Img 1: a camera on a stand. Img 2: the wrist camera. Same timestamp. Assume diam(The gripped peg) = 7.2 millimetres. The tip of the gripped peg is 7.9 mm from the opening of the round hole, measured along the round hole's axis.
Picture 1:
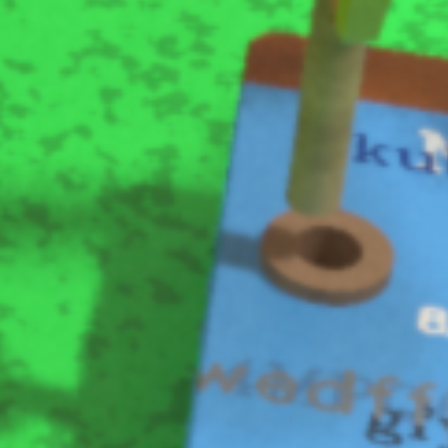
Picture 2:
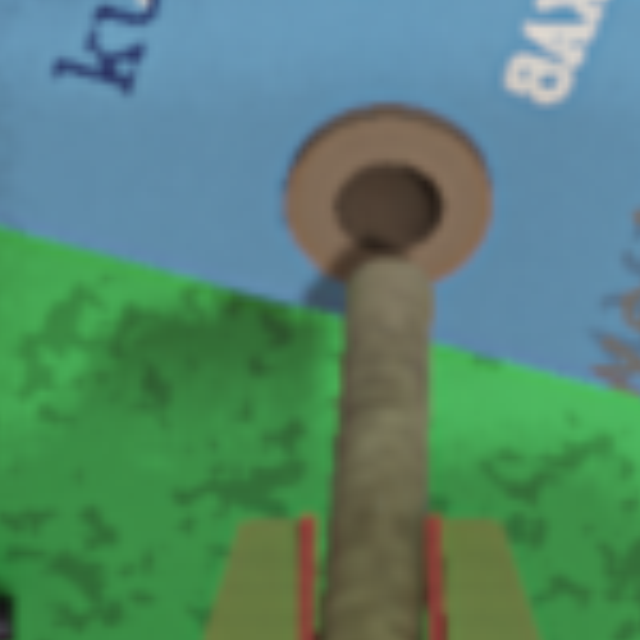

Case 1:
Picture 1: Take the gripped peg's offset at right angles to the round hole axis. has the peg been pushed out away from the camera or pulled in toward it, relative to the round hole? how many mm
pulled in toward the camera, 1.2 mm
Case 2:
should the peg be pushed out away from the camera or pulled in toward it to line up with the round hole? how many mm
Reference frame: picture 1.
pushed out away from the camera, 1.2 mm
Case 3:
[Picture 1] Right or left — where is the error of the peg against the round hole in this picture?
Left
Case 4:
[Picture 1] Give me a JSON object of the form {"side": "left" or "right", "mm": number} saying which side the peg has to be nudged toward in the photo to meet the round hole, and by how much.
{"side": "right", "mm": 3.0}
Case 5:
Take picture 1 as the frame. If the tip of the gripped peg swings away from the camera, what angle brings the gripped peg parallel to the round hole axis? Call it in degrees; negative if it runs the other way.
2
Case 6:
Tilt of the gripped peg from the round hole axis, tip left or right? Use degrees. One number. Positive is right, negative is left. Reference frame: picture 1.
2
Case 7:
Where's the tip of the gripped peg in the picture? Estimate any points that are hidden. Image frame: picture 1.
(313, 200)
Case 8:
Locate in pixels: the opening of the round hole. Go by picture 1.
(328, 247)
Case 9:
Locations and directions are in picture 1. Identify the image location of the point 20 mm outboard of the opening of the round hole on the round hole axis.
(351, 122)
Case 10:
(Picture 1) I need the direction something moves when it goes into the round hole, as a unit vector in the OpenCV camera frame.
[-0.13, 0.84, 0.53]
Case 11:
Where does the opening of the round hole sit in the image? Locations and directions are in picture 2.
(389, 207)
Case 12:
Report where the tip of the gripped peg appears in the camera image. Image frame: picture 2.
(390, 294)
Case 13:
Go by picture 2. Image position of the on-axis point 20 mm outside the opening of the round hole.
(389, 352)
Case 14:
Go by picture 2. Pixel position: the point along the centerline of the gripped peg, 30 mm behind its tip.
(375, 542)
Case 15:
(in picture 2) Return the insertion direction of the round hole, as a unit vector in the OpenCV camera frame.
[0.01, -0.61, 0.79]
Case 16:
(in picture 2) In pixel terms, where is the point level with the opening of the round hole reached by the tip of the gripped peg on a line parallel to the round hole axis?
(389, 240)
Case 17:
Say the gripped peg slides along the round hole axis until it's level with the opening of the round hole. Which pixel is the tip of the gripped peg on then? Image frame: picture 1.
(304, 249)
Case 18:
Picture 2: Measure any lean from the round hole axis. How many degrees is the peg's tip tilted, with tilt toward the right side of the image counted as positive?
2°
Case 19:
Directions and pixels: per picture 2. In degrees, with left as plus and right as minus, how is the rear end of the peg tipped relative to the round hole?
+2°
